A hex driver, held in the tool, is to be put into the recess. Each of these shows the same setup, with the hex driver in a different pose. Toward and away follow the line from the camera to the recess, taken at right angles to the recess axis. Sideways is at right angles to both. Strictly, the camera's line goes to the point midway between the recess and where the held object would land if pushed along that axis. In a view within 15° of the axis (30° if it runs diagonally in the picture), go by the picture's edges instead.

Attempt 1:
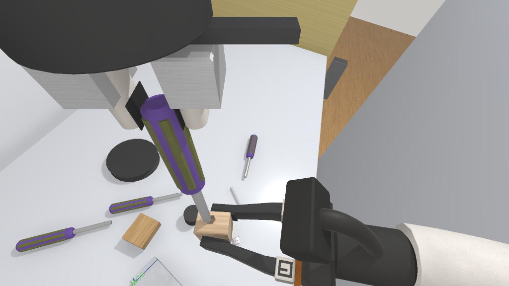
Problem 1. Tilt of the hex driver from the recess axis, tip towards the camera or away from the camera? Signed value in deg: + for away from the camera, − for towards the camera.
-7

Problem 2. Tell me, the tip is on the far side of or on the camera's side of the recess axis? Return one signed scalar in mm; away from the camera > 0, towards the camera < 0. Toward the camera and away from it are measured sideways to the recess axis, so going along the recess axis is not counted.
+2.0

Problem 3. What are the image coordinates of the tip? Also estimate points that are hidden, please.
(207, 219)

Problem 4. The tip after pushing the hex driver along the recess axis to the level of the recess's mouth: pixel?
(207, 219)

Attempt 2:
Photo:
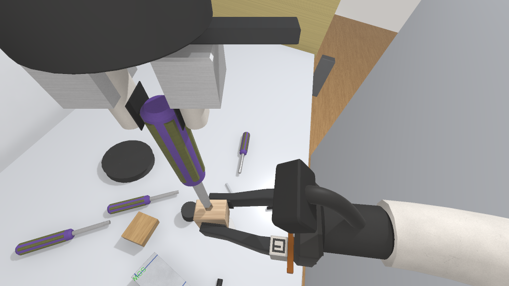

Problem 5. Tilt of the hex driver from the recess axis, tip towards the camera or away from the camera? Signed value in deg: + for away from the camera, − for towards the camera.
0

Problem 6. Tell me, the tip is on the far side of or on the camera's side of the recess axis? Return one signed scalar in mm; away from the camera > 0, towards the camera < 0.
0.0

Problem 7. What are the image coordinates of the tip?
(207, 204)

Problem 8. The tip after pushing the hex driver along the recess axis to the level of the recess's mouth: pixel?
(208, 206)

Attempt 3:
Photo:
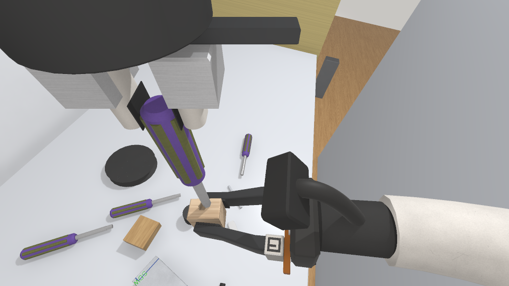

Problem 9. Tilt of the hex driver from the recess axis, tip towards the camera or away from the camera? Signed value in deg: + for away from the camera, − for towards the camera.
+3

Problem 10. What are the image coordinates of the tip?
(207, 204)

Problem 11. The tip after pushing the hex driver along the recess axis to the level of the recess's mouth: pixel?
(207, 204)

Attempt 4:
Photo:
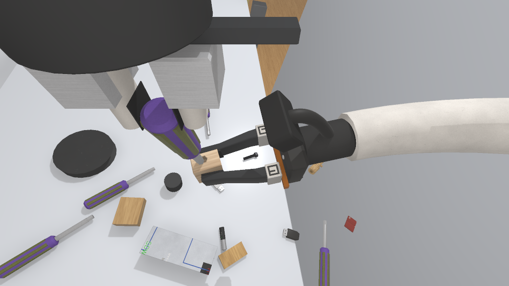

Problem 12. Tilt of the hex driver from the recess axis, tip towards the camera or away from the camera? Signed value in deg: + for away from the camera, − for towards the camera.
+12

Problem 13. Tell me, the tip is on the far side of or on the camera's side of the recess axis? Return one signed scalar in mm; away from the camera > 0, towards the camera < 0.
-1.2

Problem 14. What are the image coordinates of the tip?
(200, 161)

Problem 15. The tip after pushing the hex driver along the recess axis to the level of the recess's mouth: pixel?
(200, 161)

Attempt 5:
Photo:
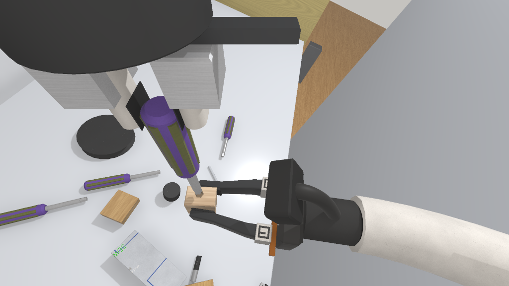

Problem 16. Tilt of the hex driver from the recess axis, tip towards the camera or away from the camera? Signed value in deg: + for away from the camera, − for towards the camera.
0

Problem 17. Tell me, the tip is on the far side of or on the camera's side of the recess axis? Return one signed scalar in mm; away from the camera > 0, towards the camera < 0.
0.0

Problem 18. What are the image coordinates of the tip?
(198, 191)

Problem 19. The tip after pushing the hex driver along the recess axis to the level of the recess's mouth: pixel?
(199, 193)

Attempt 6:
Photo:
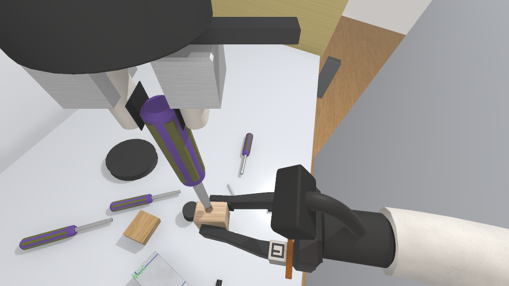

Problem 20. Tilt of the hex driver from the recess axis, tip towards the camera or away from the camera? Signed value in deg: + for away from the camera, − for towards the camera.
0

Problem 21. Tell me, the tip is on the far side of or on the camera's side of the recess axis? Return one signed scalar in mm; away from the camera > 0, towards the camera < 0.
+1.4

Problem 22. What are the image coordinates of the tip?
(207, 204)

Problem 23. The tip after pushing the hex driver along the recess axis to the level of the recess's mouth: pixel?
(208, 207)
